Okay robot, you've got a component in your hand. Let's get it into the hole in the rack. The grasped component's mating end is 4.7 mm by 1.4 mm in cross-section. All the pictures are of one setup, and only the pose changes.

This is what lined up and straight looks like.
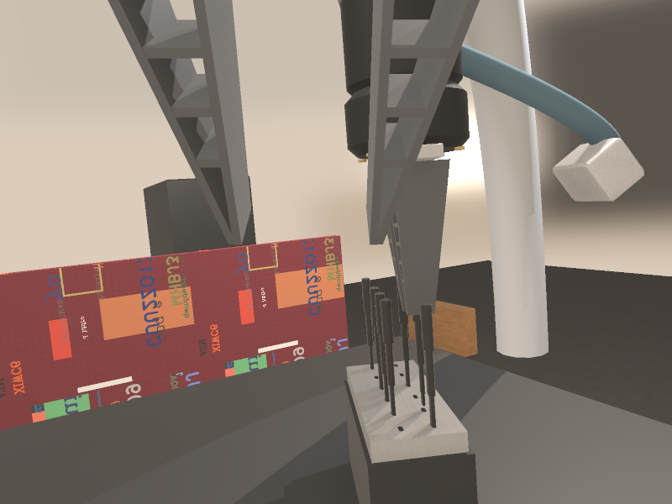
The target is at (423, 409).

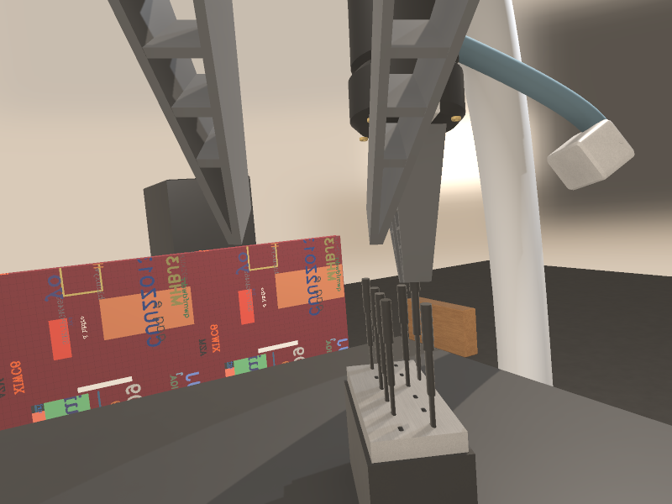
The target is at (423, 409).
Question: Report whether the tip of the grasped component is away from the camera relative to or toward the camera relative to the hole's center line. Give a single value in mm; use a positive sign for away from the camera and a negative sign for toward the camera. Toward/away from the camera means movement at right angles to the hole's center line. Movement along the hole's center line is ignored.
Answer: -6.9
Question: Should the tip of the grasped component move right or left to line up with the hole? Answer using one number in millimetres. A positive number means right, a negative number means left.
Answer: +1.3
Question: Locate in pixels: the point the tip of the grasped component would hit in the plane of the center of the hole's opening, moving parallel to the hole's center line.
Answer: (421, 415)

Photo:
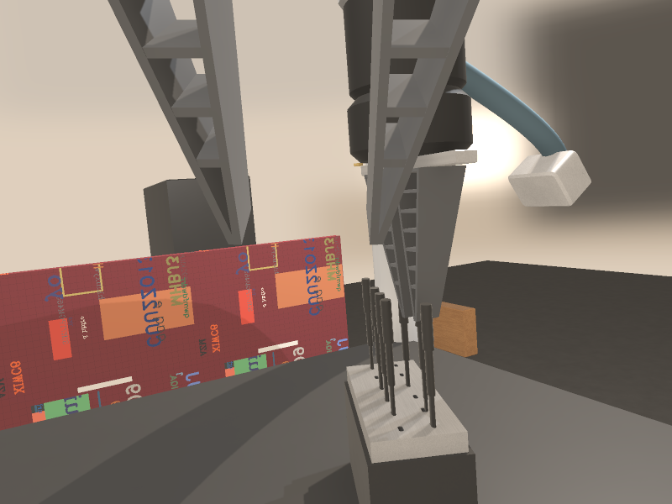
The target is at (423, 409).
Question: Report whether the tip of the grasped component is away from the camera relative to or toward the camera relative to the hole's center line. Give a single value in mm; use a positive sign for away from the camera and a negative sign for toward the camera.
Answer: -1.3
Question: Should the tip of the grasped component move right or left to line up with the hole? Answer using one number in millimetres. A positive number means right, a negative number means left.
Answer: -1.4
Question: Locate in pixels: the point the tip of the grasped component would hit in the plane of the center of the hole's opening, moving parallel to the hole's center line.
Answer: (426, 410)

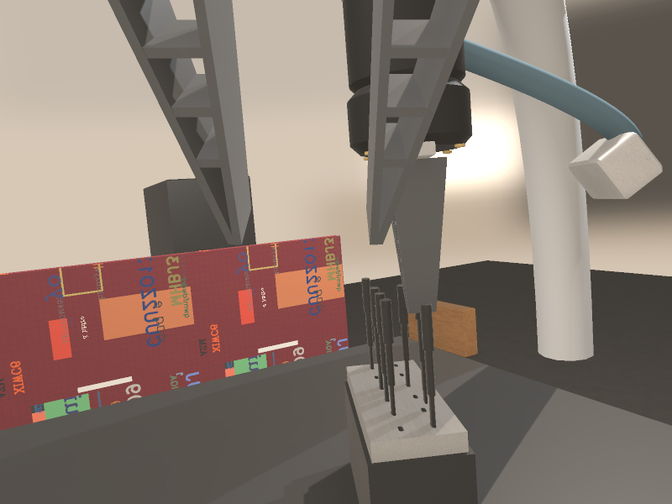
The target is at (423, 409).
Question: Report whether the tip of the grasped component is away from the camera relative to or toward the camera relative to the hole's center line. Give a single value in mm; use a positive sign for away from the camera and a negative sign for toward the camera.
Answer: +0.2
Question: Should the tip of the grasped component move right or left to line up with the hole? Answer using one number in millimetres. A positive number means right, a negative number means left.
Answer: -1.3
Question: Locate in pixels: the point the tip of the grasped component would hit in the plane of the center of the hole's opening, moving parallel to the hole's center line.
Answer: (426, 409)

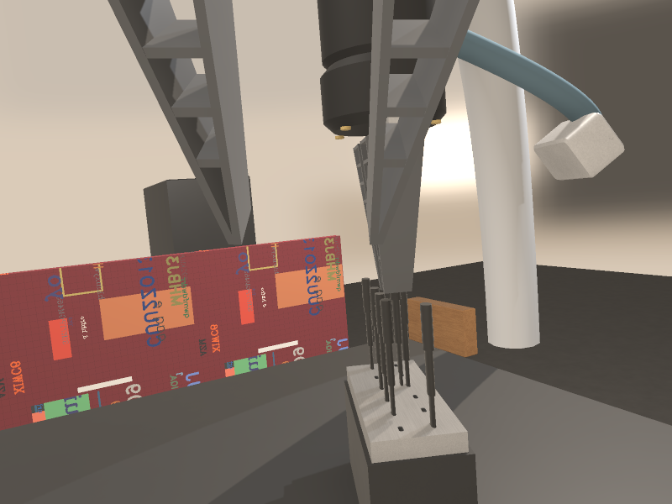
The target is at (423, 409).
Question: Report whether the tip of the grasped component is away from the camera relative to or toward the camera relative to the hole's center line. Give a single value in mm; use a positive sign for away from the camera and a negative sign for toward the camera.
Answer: -4.0
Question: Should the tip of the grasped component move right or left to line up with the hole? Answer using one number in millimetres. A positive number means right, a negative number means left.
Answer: +11.0
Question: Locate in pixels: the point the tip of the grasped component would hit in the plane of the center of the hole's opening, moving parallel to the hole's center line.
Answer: (403, 413)

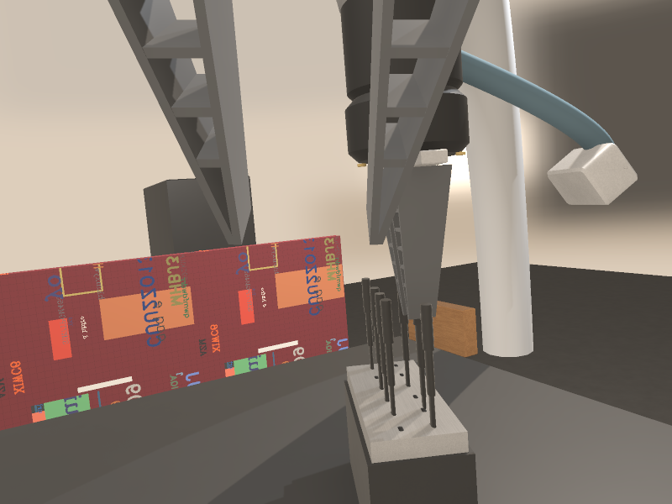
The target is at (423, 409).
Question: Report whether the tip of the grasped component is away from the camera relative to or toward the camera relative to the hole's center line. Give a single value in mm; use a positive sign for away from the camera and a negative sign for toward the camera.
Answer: +1.6
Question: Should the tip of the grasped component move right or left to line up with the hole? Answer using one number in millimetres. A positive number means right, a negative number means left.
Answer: -0.4
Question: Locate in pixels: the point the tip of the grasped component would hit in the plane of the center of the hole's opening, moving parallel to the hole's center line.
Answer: (424, 408)

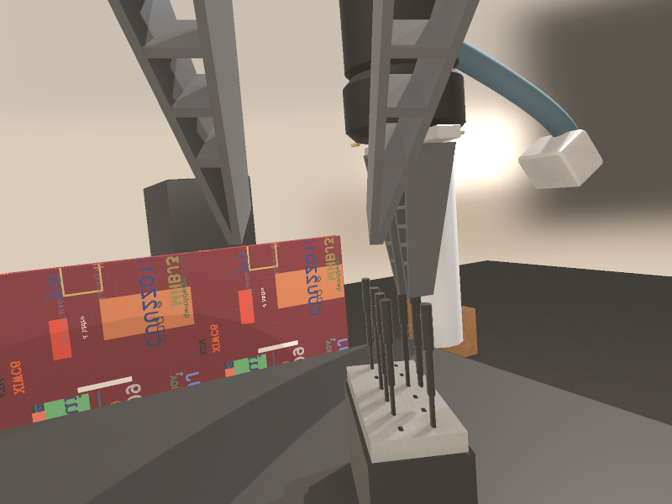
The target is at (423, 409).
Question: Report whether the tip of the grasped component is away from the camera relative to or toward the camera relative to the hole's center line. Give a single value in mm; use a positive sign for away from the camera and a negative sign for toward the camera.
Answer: +4.4
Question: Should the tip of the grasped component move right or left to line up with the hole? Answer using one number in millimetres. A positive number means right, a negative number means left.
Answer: +0.8
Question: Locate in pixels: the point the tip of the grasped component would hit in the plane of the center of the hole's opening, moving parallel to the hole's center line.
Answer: (422, 406)
